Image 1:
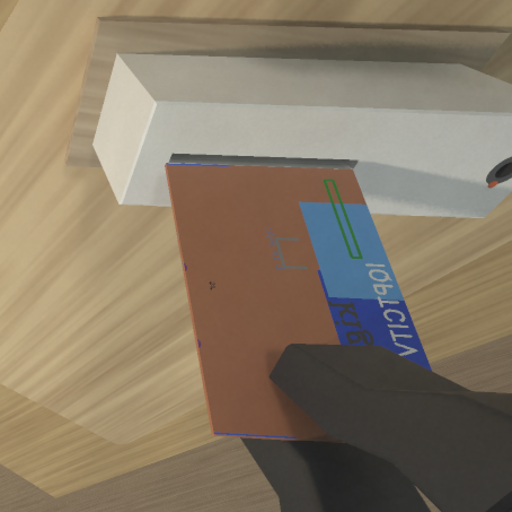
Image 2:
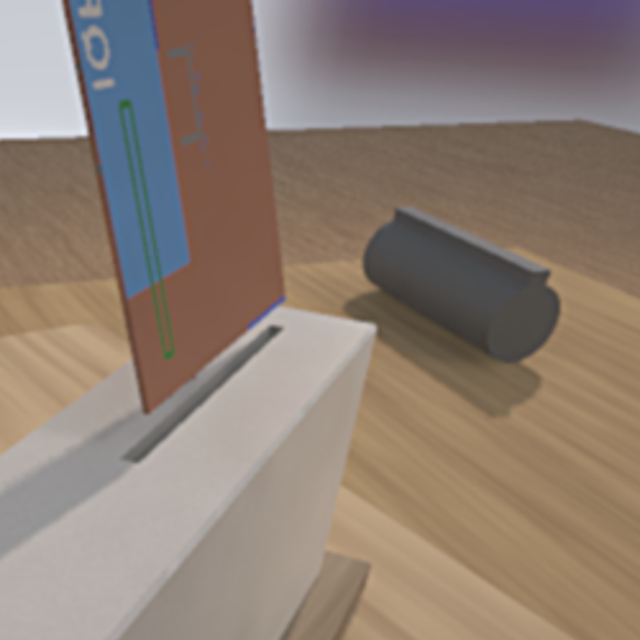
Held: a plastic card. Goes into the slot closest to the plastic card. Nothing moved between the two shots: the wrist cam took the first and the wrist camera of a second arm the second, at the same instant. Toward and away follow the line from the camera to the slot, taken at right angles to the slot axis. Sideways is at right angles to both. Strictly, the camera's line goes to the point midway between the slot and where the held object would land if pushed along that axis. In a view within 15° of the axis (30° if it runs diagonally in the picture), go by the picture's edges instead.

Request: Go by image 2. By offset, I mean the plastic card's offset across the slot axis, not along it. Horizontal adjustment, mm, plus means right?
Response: -0.9 mm
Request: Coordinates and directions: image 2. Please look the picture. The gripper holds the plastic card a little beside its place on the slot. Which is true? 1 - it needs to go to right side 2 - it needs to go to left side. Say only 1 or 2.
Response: 2
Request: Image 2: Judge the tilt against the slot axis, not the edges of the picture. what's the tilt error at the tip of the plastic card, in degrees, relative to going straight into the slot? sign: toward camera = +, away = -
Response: +7°
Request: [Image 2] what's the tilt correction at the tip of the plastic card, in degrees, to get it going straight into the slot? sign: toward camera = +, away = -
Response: -7°
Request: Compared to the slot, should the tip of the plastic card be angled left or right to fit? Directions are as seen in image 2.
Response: Left.
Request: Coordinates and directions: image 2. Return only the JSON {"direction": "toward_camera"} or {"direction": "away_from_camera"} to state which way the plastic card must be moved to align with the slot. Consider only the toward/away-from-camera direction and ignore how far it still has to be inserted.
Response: {"direction": "toward_camera"}
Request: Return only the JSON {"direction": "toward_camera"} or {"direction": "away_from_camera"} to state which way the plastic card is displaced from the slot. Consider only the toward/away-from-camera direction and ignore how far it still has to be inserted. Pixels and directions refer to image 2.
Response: {"direction": "away_from_camera"}
